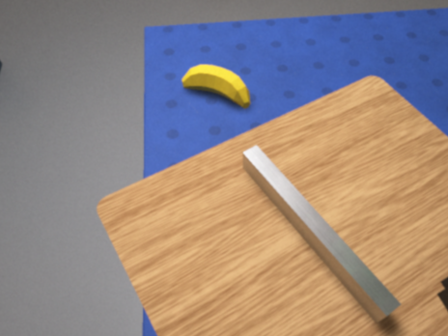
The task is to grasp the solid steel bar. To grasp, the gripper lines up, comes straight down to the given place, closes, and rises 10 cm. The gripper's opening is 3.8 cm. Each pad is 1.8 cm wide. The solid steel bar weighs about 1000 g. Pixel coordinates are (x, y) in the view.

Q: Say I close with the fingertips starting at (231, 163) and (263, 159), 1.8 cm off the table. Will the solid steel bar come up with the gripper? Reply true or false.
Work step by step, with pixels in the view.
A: Way in: a finger hits the solid steel bar at (269, 159).
Answer: false
